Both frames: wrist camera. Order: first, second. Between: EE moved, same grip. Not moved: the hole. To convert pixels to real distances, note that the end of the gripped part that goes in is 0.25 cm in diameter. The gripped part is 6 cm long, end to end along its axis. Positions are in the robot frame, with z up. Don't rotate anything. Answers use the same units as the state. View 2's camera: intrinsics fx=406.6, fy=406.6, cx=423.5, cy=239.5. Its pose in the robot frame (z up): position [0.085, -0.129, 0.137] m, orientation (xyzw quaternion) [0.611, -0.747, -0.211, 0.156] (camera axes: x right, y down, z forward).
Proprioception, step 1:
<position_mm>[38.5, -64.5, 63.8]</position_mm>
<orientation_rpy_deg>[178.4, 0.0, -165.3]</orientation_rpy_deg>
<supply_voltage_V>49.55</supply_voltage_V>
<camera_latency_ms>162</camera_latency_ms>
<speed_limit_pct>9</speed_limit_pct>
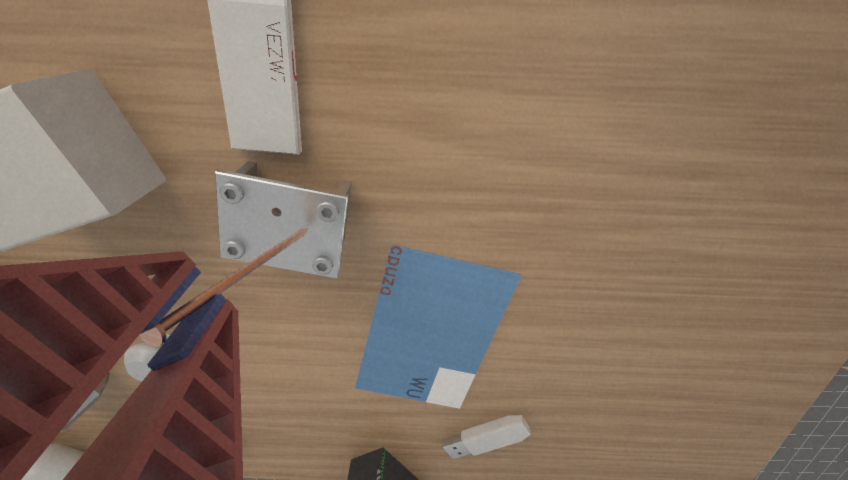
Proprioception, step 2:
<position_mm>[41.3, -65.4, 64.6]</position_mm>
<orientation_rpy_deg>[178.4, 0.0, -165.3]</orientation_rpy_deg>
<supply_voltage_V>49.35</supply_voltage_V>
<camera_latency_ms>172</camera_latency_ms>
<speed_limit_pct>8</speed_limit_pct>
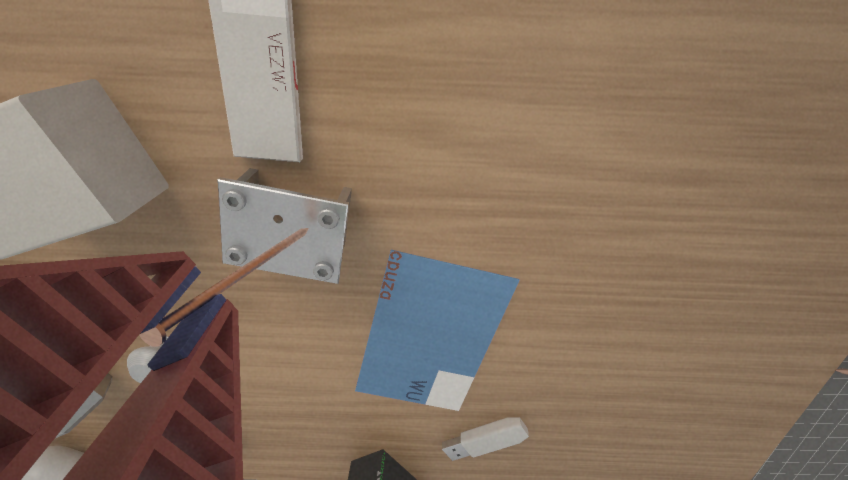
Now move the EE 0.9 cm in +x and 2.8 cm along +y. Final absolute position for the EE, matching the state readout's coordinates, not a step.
[50.3, -37.4, 64.6]
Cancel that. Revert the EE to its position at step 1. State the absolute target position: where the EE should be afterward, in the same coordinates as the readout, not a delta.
[38.5, -64.5, 63.8]
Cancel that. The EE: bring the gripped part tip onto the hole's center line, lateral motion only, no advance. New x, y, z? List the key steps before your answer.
Now at [41.3, -65.4, 64.6]
Move by [4.2, 9.4, 0.0]
x: 41.3 + 4.2 = 45.5
y: -65.4 + 9.4 = -56.0
z: 64.6 + 0.0 = 64.6
Final answer: [45.5, -56.0, 64.6]
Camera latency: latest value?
172 ms
